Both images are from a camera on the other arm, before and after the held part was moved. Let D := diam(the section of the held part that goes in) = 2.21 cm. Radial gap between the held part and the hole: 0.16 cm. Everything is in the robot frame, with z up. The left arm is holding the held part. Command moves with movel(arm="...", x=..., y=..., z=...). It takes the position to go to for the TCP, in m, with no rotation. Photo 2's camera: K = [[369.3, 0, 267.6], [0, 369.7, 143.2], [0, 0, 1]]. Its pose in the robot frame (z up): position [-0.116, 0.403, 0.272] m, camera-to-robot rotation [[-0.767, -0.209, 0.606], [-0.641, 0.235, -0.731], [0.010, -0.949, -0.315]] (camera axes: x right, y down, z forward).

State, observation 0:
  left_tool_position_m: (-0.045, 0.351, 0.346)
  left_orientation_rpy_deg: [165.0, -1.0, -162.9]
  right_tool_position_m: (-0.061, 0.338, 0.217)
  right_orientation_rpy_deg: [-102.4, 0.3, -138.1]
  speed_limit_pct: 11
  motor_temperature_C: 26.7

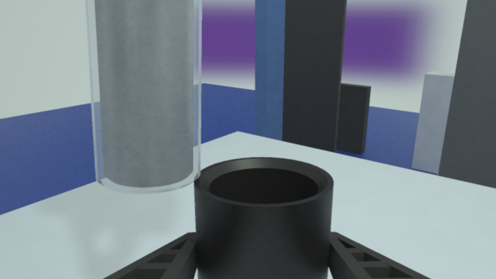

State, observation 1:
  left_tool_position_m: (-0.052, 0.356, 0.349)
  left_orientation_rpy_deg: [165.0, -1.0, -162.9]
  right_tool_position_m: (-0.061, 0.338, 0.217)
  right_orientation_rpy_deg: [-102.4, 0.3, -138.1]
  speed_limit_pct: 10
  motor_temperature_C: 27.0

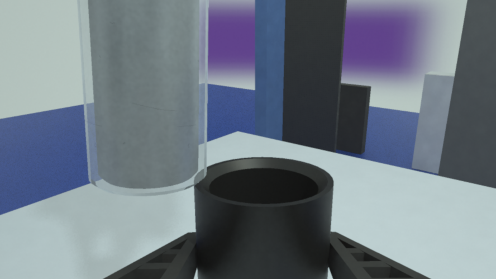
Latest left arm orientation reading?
[165.0, -1.0, -162.9]

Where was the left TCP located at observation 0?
(-0.045, 0.351, 0.346)

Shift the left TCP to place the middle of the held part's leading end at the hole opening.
movel(arm="left", x=-0.062, y=0.333, z=0.344)

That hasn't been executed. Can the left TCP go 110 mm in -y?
movel(arm="left", x=-0.052, y=0.246, z=0.349)
